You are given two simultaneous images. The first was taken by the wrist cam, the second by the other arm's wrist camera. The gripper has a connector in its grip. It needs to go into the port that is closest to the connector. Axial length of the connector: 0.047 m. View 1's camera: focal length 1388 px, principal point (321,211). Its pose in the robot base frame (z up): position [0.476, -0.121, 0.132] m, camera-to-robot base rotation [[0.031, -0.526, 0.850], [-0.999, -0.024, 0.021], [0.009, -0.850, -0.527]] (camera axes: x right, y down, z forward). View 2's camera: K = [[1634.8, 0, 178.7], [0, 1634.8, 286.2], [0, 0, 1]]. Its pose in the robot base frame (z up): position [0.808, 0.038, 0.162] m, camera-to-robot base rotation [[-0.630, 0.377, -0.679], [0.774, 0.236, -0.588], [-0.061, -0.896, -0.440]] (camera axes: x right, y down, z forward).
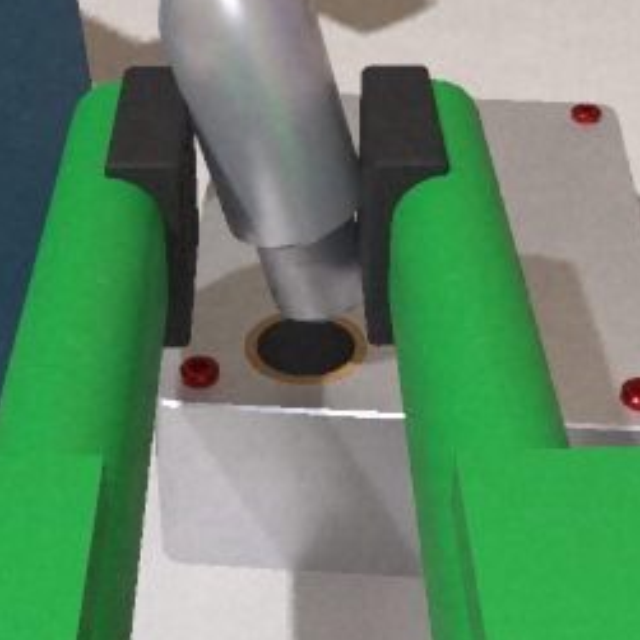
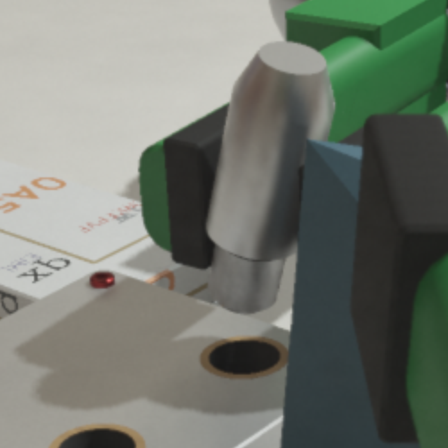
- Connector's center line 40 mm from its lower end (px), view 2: (284,95)

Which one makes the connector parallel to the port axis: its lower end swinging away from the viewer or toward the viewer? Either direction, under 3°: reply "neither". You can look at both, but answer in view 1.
neither

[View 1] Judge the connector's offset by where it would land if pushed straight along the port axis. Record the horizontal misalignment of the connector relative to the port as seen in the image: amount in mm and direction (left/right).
2.5 mm right

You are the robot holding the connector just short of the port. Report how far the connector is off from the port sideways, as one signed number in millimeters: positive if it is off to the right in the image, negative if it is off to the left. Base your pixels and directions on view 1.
+2.5 mm
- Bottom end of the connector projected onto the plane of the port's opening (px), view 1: (326,360)
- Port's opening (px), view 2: (244,357)
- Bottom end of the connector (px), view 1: (326,300)
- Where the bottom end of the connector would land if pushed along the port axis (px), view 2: (242,346)

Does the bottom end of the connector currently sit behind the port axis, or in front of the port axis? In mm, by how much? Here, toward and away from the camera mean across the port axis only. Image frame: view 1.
In front, 3.0 mm

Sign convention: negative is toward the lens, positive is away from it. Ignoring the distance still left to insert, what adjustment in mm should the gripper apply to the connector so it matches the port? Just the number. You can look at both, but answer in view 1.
3.0
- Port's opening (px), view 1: (305,345)
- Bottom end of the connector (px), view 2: (240,299)
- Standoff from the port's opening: 9.1 mm
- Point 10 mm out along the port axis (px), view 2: (241,305)
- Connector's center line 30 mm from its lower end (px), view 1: (257,83)

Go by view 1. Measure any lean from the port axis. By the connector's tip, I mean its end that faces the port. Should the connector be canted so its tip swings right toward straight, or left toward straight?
Left

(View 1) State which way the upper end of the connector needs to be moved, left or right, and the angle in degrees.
Right, 15.2 degrees

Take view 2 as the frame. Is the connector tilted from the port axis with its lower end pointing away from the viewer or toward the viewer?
Away

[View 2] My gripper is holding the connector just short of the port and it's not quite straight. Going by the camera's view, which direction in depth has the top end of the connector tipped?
Toward the camera
